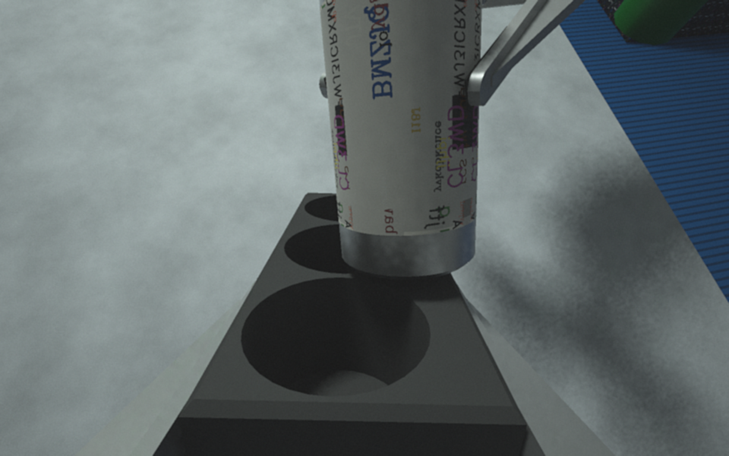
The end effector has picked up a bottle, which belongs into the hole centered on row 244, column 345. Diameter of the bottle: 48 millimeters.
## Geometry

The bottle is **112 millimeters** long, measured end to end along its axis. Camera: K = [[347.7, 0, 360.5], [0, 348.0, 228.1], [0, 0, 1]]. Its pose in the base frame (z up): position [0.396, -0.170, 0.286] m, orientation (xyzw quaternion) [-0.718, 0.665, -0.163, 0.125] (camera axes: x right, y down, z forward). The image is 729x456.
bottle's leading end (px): (406, 254)
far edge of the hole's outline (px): (350, 224)
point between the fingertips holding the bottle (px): (388, 93)
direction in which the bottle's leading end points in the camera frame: [0.07, 0.96, 0.29]
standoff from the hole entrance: 5.3 mm
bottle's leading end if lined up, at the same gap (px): (345, 233)
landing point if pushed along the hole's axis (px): (405, 266)

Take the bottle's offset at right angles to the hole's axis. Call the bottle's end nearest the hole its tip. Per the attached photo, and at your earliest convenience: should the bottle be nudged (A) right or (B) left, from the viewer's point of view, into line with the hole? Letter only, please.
B

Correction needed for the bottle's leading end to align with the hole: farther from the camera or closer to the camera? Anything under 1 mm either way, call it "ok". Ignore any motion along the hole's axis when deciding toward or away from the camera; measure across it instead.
farther

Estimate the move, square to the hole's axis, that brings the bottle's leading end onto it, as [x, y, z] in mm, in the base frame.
[12.4, 23.2, -14.8]

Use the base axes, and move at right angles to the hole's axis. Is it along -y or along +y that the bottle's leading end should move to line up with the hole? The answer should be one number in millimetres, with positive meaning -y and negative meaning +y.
-23.2

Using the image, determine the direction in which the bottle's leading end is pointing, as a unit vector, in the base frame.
[-0.76, -0.16, -0.64]

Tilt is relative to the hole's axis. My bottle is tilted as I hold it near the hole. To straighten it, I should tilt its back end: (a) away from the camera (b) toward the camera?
b

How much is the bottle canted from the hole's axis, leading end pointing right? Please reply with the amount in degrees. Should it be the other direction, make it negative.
6
